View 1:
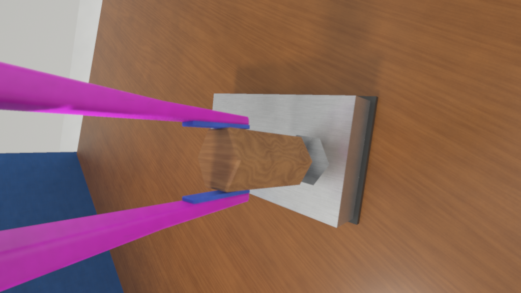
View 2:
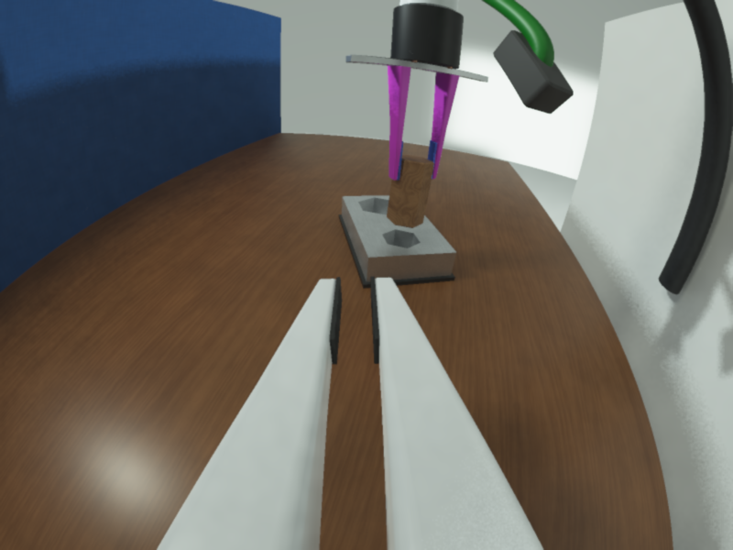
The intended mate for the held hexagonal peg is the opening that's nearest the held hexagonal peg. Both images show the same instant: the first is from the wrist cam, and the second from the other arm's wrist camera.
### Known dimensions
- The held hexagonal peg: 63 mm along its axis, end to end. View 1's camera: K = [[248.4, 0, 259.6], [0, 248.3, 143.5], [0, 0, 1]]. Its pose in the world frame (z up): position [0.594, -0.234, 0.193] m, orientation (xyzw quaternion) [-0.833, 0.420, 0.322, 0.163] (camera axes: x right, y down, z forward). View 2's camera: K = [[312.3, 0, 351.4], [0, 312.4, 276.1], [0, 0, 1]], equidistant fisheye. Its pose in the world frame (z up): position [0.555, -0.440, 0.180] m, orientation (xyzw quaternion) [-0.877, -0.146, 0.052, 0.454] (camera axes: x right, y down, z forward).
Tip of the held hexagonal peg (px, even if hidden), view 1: [290, 160]
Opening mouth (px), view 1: [304, 159]
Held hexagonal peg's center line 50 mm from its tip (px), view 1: [235, 159]
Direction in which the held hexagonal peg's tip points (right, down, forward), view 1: [0.70, 0.06, 0.72]
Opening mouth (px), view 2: [401, 238]
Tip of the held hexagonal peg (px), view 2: [404, 221]
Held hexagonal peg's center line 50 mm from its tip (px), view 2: [412, 171]
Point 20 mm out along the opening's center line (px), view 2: [403, 220]
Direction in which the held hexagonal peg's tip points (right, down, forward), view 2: [-0.09, 0.84, 0.54]
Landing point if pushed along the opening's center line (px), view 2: [402, 238]
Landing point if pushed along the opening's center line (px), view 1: [306, 158]
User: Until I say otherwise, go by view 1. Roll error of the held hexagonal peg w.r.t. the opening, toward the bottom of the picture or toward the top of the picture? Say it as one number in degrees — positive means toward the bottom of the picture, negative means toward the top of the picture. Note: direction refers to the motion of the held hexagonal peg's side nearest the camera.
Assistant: -8.3
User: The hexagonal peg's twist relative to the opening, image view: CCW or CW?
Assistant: CCW
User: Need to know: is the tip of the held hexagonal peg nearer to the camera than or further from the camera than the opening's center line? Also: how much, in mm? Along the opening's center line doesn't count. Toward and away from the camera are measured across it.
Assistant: Nearer, 1 mm
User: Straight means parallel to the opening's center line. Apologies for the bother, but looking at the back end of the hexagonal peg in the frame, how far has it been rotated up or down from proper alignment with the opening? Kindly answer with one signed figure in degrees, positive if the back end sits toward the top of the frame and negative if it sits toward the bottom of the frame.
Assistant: +3.6°
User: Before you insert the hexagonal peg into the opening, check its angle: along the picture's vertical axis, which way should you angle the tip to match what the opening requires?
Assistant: Up
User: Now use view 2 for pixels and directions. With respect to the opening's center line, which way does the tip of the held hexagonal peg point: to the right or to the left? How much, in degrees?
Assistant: Left, 2.0°
